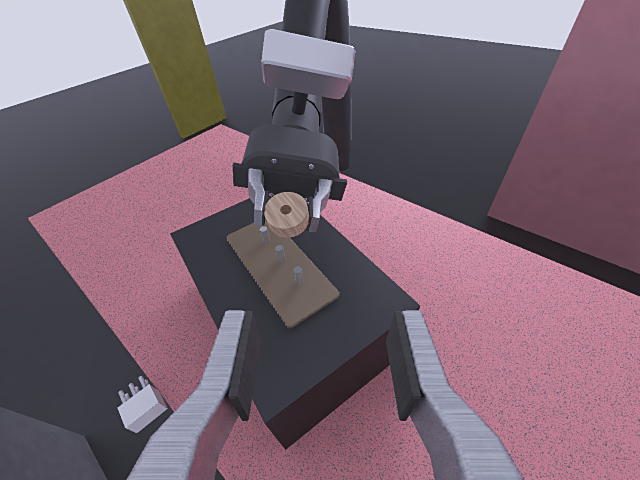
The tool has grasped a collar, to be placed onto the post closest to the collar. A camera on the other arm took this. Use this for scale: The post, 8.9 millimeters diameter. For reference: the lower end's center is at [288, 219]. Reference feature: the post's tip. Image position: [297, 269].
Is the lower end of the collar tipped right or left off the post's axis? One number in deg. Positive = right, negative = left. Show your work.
Lower end at [288, 219]
10 mm back along its center line: [286, 213]
If it were straight, that would be at [287, 210]
The difference has a component of 0.6 px left
At about 1.19 px/mm, that's 0.6 / 1.19 = 0.5 mm
Its top leans asin(0.5 / 10) = 3° that way, so its lower end points right
=> 3

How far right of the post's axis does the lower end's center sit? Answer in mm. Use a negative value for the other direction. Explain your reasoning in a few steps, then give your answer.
Lower end at [288, 219], post at [297, 269]
Gap along the axis ≈ 71.2 mm
Pushed straight on, it lands at [298, 270]
Its miss has a component of 0.4 px right
Scale that way ≈ 0.97 px/mm
Offset = 0.4 / 0.97 = 0.4 mm
=> 0.4

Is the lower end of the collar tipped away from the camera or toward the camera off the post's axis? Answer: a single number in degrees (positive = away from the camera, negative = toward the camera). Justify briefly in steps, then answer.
Lower end at [288, 219]
10 mm back along its center line: [286, 213]
If it were straight, that would be at [287, 210]
The difference has a component of 2.1 px toward the camera
At about 0.77 px/mm, that's 2.1 / 0.77 = 2.7 mm
Its top leans asin(2.7 / 10) = 16° that way, so its lower end points away from the camera
=> 16
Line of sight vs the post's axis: 39°
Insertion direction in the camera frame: [0.06, 0.69, 0.72]
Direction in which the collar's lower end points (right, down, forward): [0.05, 0.46, 0.88]
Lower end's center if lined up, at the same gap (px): [288, 219]
